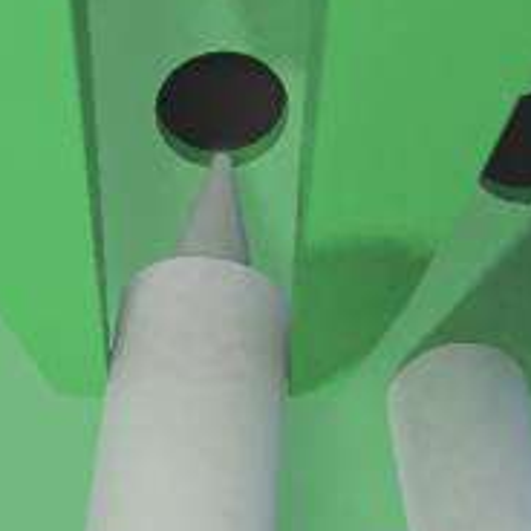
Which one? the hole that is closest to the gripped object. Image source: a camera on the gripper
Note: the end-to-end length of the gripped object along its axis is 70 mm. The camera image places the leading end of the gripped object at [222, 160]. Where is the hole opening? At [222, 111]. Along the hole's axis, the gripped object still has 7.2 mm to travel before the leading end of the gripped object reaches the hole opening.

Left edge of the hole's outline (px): [155, 116]
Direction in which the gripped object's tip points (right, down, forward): [0.09, -0.84, 0.54]
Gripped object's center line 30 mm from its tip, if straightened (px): [239, 374]
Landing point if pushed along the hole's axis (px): [218, 117]
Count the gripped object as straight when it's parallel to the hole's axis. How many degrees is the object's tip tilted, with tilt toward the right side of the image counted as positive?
8°
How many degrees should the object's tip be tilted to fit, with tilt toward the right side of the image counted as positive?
-8°
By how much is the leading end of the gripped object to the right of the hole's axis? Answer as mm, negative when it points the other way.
0
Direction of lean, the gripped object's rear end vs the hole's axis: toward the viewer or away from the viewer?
Away
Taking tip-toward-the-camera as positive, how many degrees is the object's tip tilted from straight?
15 degrees
